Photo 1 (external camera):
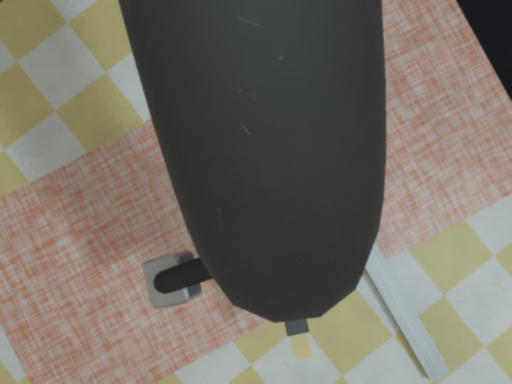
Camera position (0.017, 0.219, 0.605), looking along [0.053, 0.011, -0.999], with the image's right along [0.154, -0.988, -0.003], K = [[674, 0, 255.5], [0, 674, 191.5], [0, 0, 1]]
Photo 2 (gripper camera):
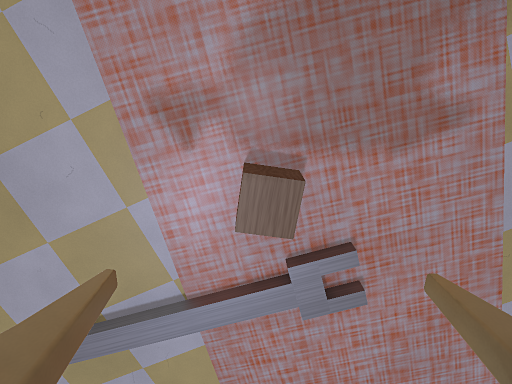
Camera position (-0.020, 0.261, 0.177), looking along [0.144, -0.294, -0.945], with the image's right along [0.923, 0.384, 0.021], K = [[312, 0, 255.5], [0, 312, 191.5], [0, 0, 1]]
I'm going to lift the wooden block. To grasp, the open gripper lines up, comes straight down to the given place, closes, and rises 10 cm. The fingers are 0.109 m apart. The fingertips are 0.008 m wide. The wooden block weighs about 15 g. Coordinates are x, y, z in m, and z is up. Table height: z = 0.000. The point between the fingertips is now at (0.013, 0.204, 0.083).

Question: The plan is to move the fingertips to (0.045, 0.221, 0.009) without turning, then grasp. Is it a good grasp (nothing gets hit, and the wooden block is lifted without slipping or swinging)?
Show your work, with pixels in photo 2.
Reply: Open fingertips: (231, 196) and (419, 200)
Their height above the table: 0.009 m
Way in: clear.
The fingers overlap it by 0.013 m from their tips.
Width at the pads: 0.032 m
Once gripped, the pads press on it head-on.
Weight: about 15 g
Center of mass: (268, 200), 0.001 m horizontally from the middle of where it's gripped
The pads can hold that.
Answer: Yes.

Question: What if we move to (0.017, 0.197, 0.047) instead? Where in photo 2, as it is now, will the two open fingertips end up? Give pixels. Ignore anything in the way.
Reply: (152, 246) and (383, 250)

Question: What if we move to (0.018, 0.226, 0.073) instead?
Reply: (158, 216) and (456, 221)

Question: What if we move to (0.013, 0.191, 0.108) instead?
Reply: (70, 365) and (444, 366)

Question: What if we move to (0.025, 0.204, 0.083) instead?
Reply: (151, 288) and (454, 292)
